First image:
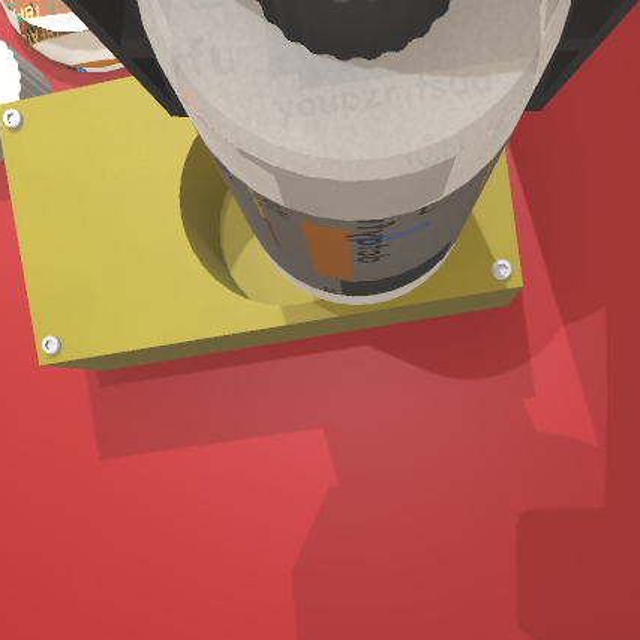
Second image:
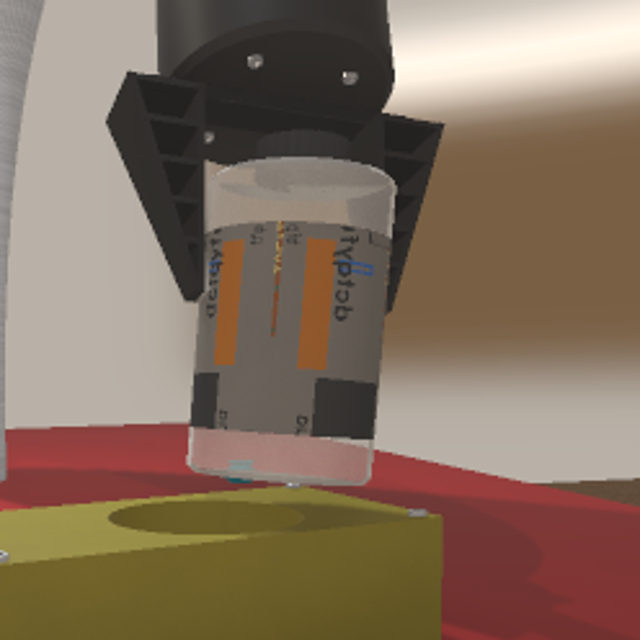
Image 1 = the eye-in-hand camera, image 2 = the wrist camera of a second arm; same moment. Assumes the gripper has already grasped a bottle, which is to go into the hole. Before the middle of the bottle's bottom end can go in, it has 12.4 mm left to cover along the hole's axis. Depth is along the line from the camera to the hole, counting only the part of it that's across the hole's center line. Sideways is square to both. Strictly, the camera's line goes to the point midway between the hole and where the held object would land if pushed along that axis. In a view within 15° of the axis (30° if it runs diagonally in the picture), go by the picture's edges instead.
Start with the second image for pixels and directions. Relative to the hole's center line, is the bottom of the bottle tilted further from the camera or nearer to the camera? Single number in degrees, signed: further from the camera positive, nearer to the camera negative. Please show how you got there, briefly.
If it were straight, the bottle would be seen about 82° from end-on
It's seen about 87° from end-on
Its rear end leans 87 - 82 = 5° further from the camera, so its bottom points nearer to the camera
=> -5
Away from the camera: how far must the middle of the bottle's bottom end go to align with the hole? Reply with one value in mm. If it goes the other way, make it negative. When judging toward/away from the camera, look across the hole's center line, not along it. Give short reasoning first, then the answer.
The second image: bottom at [276, 476], hole at [204, 515]
The first image: bottom at [357, 197], hole at [284, 195]
Let g be the gap along the axis, d the offset away from the second image's camera, and s the offset to the right in the second image
s ≈ 23.4 mm
In the second image it looks 12.8 mm out along the axis: 0.98 g + 0.18 d - 0.01 s = 12.8
In the first image it looks 15.8 mm across the axis (right is positive): 0.85 d + 0.52 s = 15.8
Solving: g = 12.5 mm, d = 4.3 mm
=> -4.3
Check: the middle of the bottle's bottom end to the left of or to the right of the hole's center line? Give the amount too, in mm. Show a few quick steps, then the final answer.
Bottom at [276, 476], hole at [204, 515]
Gap along the axis ≈ 12.4 mm
Pushed straight in, it lands at [276, 513]
Its miss has a component of 71.8 px to the right
Scale that way ≈ 3.07 px/mm
Offset = 71.8 / 3.07 = 23.4 mm
=> Right, 23.4 mm
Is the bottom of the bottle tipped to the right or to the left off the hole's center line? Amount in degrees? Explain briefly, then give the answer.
Bottom at [276, 476]
50 mm back along its center line: [288, 325]
If it were straight, that would be at [276, 324]
The difference has a component of 13.0 px to the right
At about 3.15 px/mm, that's 13.0 / 3.15 = 4.1 mm
Its rear end leans asin(4.1 / 50) = 5° that way, so its bottom points to the left
=> Left, 5°
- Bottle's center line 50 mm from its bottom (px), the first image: [356, 112]
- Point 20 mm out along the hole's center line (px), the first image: [267, 172]
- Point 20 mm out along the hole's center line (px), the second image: [204, 455]
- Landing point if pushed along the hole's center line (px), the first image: [362, 210]
